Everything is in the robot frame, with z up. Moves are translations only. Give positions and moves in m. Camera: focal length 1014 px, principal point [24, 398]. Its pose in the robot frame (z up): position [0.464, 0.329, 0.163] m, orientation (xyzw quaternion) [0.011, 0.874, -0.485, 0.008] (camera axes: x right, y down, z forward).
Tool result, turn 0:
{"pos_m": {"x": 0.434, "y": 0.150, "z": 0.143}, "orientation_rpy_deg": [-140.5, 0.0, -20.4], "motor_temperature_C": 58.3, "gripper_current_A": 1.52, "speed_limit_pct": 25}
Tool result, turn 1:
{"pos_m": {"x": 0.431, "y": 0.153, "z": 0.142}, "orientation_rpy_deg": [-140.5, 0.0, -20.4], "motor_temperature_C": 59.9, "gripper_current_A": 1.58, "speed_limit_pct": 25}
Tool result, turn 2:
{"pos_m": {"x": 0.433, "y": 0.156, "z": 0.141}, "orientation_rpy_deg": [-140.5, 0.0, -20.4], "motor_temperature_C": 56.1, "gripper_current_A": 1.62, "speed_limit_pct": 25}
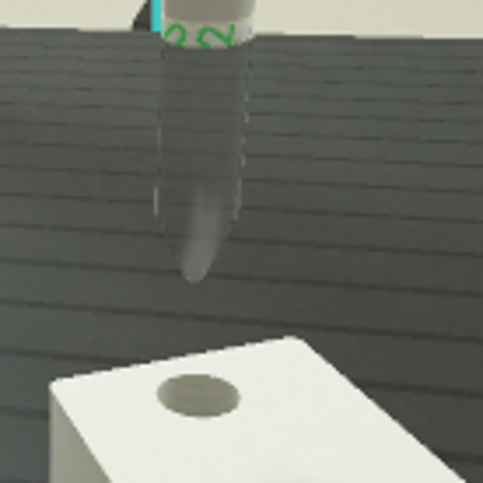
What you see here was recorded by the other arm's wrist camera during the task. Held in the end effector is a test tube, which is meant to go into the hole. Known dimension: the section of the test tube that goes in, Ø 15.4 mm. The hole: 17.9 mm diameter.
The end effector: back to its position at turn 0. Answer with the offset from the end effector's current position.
{"x": 0.001, "y": -0.006, "z": 0.002}
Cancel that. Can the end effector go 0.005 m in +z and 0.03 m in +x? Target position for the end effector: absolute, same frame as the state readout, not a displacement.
{"x": 0.463, "y": 0.156, "z": 0.146}
